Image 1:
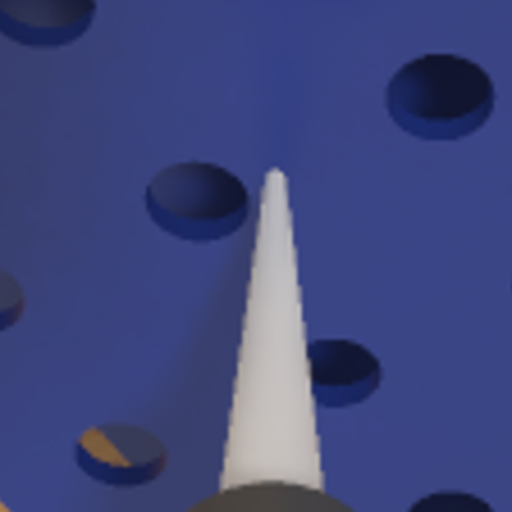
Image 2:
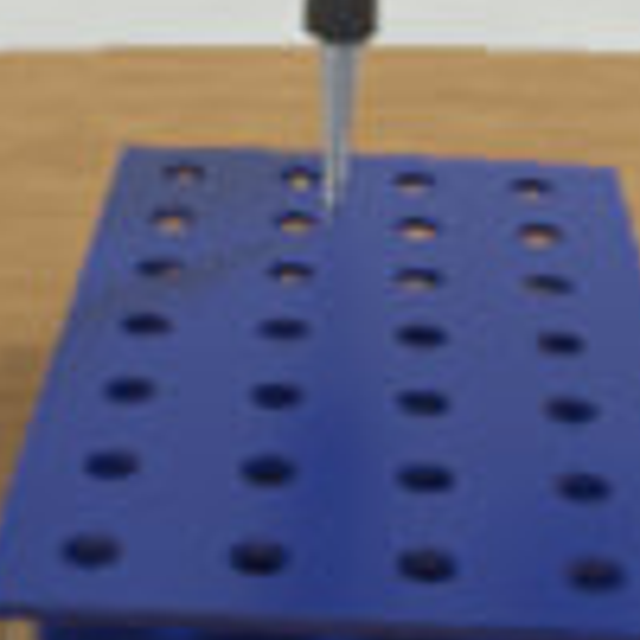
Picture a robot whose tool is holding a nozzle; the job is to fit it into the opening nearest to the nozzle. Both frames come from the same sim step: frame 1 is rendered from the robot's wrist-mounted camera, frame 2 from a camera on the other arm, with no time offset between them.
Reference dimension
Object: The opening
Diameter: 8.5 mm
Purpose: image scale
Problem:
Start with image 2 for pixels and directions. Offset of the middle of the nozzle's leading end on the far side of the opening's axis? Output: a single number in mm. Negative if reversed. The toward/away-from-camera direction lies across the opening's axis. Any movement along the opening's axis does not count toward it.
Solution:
-0.8
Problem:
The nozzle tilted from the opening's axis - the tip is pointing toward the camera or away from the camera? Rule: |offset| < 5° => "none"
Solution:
none
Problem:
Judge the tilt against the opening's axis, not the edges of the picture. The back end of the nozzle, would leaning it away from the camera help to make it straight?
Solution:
Yes
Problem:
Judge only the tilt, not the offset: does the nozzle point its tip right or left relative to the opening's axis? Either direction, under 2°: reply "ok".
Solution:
ok
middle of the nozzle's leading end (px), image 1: (275, 178)
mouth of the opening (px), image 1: (197, 202)
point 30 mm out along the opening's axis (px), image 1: (168, 468)
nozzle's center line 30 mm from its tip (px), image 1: (272, 457)
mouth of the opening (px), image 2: (295, 221)
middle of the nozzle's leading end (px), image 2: (333, 223)
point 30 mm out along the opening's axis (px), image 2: (297, 67)
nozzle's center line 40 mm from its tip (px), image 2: (341, 19)
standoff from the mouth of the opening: 0.2 mm
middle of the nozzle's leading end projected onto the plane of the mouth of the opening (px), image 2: (333, 224)
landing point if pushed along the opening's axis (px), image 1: (275, 176)
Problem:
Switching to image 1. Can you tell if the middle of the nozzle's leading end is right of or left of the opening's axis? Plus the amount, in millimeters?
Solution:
right, 6.1 mm
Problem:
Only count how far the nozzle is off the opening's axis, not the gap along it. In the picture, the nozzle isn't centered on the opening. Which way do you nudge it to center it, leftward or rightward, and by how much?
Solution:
Leftward, 6.1 mm
